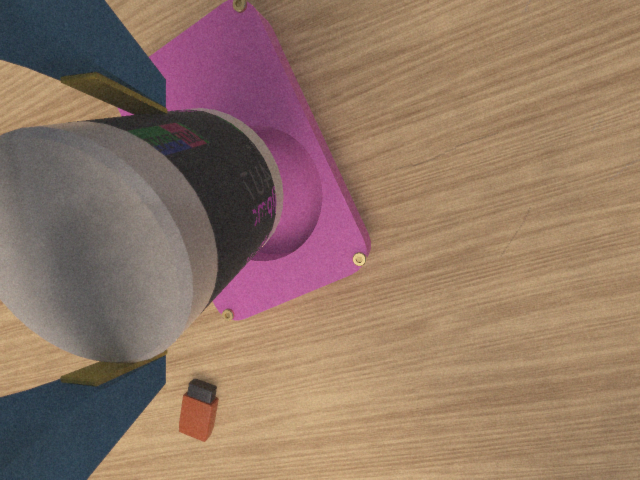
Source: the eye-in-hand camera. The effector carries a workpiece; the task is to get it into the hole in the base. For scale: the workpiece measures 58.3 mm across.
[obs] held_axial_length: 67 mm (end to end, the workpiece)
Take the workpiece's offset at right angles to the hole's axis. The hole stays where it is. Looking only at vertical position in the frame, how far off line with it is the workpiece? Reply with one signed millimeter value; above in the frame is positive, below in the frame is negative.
+4.8 mm
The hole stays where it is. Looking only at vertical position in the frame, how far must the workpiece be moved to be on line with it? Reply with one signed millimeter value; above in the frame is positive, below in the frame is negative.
-4.8 mm
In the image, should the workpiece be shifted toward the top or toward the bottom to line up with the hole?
Toward the bottom
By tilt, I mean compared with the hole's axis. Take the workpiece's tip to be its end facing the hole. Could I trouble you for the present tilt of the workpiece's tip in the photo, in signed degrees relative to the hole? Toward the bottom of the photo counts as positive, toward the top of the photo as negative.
-12°
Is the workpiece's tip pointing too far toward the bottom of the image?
No
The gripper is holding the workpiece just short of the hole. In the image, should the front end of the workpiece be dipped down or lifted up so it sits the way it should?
down
